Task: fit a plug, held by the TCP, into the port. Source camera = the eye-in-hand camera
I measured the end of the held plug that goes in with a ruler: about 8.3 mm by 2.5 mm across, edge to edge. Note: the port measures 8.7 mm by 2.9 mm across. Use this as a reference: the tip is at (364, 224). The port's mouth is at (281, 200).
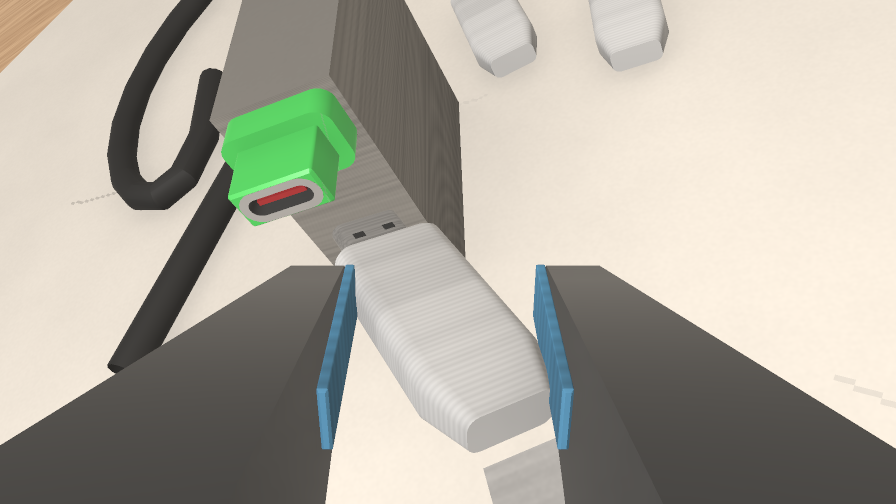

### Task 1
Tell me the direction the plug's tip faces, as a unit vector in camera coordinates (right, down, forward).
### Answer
[-0.45, -0.52, 0.72]
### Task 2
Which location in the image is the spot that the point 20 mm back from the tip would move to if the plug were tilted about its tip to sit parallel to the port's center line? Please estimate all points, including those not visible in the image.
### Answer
(354, 368)
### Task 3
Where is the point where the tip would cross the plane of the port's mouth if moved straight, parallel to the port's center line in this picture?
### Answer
(365, 208)
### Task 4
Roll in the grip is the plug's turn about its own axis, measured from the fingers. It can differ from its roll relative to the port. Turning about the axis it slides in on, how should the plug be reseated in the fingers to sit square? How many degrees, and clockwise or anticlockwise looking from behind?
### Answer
2 degrees clockwise
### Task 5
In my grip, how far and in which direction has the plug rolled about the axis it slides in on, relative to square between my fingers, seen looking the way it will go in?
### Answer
2° counterclockwise
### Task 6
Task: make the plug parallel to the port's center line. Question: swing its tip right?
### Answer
yes
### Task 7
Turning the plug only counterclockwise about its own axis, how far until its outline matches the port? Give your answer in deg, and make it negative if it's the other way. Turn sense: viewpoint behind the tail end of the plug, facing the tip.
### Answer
24
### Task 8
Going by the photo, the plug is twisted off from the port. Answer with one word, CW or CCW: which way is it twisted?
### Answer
CW
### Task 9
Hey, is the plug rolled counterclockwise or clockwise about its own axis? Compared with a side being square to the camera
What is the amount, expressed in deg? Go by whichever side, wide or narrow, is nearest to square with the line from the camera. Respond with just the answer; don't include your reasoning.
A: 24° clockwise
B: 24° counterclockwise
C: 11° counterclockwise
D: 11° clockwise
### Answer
A
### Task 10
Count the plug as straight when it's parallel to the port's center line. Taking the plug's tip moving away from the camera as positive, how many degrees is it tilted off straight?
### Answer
18°
